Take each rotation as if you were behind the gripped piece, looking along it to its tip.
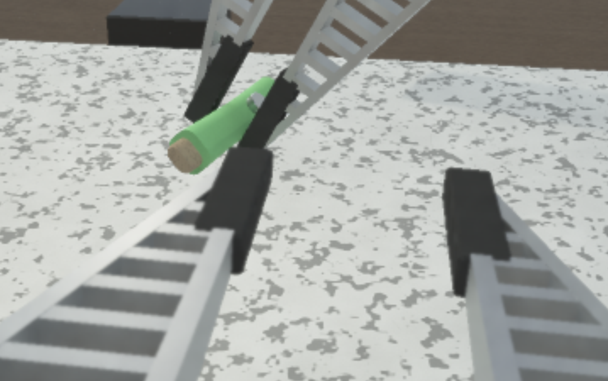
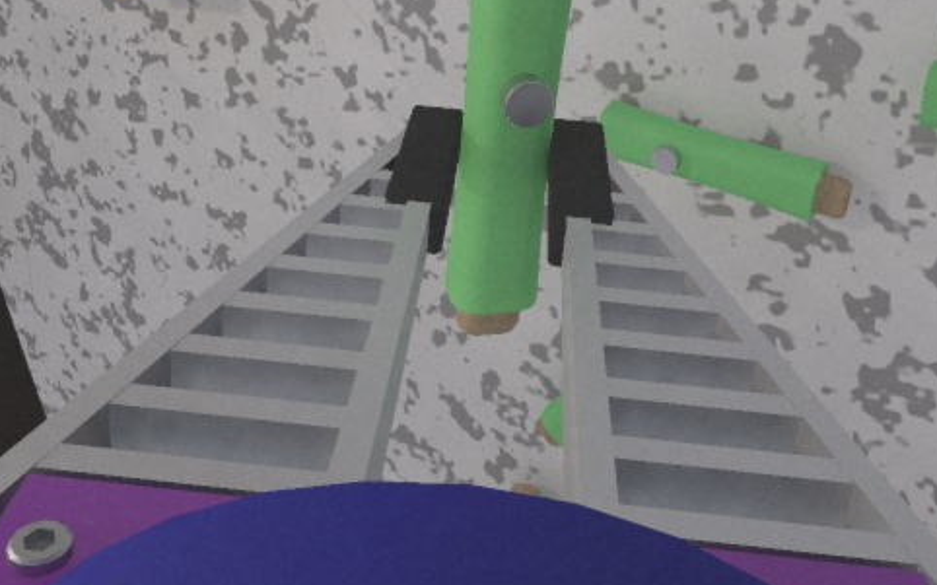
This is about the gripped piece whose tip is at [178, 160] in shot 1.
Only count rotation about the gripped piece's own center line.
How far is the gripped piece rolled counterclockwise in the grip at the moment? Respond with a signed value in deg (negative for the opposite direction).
18
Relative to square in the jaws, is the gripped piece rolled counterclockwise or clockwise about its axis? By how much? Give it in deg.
counterclockwise, 18 degrees
